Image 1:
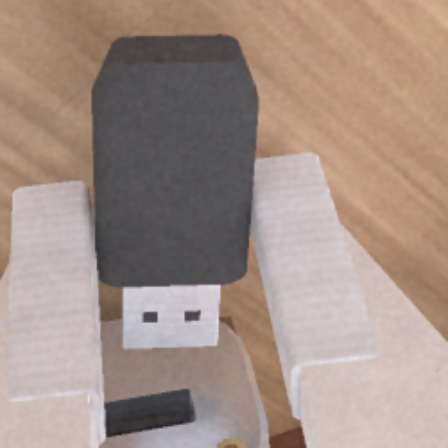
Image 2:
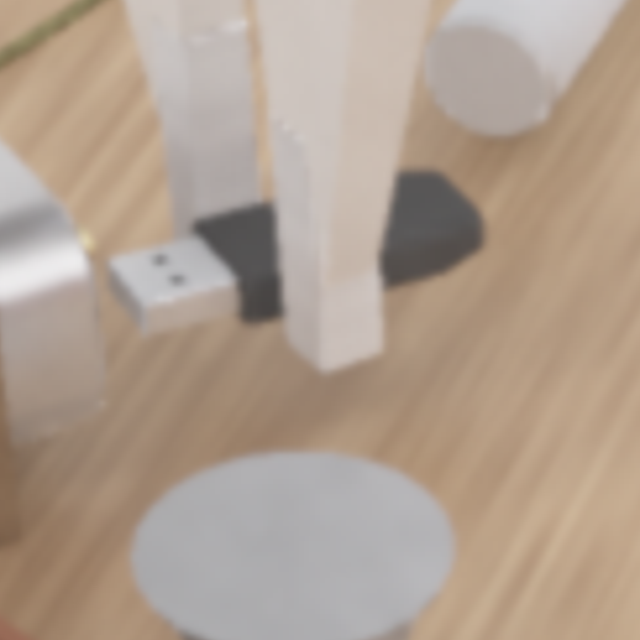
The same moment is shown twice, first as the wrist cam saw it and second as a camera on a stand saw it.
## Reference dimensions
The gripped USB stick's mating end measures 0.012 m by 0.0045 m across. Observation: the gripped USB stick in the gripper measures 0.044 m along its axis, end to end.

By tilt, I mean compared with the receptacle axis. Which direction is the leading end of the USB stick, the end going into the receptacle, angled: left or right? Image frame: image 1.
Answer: left
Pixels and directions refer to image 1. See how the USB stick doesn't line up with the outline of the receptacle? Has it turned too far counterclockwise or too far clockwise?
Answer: clockwise
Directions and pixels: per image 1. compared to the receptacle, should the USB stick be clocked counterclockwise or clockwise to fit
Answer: counterclockwise
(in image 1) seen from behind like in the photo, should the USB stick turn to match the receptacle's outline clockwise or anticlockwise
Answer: anticlockwise
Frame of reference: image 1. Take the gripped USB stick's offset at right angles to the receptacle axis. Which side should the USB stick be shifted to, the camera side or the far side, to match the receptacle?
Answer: The camera side, 5.1 mm.
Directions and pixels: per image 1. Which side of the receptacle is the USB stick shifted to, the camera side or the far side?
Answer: The far side, 5.1 mm.
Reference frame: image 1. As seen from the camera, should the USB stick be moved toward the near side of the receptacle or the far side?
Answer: near
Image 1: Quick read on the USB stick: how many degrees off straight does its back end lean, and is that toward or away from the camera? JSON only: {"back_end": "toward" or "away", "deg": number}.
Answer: {"back_end": "away", "deg": 2}
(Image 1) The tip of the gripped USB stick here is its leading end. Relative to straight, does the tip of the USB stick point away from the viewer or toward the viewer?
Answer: toward
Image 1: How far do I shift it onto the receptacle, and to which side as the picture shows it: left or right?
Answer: 4.4 mm to the left
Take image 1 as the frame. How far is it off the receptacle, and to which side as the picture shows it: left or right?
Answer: 4.4 mm to the right
